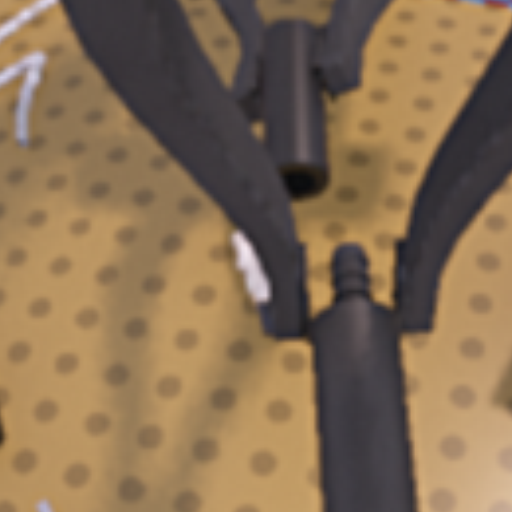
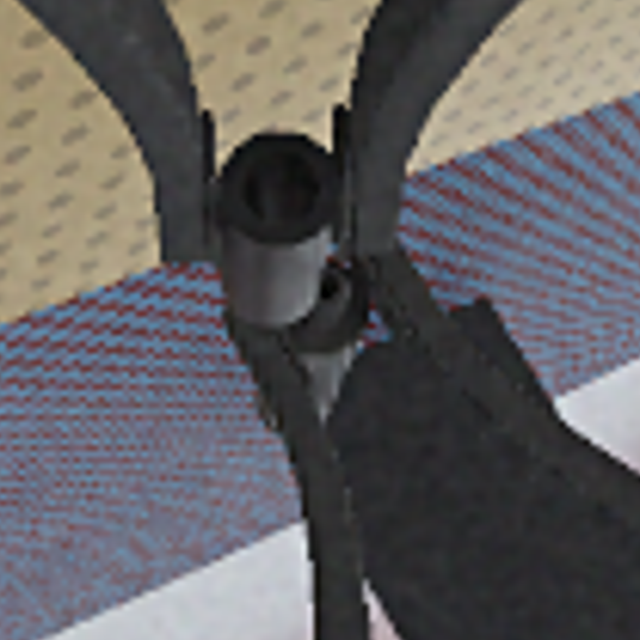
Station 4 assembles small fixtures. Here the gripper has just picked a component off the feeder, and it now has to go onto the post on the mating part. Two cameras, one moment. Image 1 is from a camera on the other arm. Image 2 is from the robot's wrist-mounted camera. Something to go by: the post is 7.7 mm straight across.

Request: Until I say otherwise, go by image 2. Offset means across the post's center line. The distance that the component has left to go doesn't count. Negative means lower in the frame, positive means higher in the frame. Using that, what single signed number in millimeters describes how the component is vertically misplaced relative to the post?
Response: -3.2 mm

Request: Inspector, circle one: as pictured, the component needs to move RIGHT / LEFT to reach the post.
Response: Right

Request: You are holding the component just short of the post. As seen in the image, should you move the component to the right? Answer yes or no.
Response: Yes

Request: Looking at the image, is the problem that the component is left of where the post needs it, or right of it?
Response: It's left of it.
